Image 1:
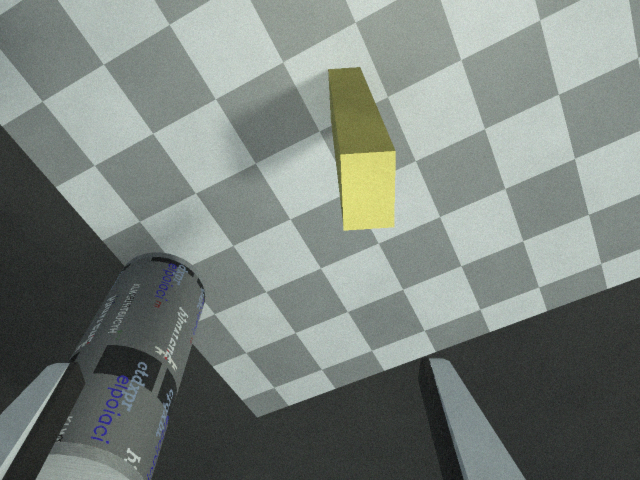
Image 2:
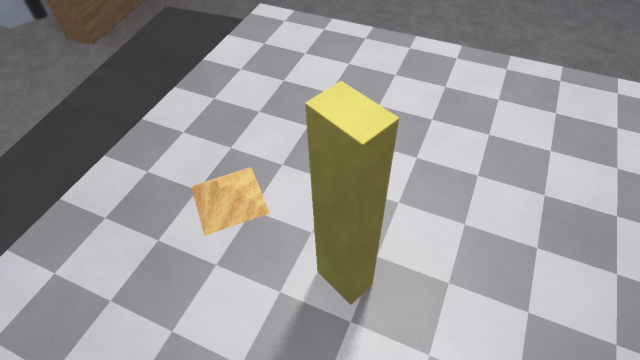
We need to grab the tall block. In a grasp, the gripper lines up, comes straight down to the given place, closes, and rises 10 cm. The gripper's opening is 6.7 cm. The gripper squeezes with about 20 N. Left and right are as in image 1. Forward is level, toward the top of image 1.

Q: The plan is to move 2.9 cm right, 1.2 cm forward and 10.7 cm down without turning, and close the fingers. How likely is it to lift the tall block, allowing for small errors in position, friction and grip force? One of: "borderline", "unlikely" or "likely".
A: likely
